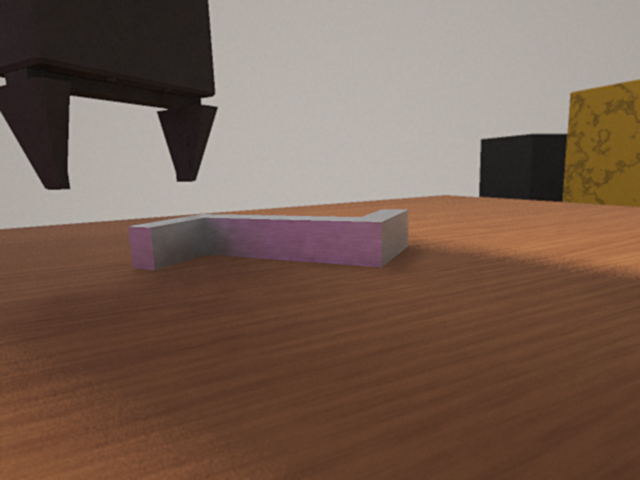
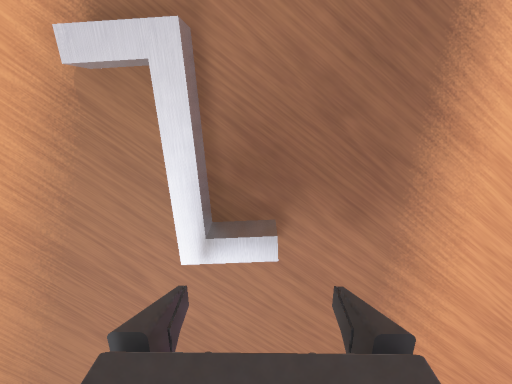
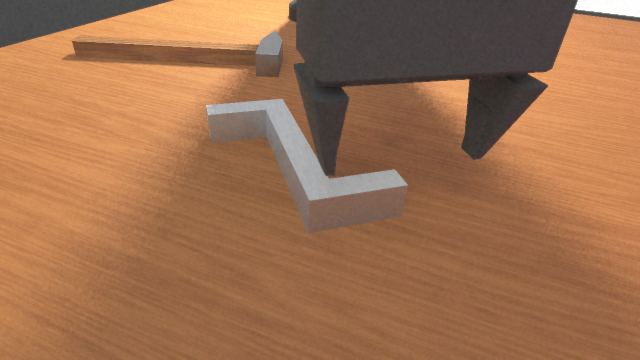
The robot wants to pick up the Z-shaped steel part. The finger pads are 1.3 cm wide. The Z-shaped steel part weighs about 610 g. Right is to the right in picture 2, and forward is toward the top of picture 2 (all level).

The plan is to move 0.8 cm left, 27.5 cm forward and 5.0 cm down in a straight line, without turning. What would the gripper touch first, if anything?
The Z-shaped steel part
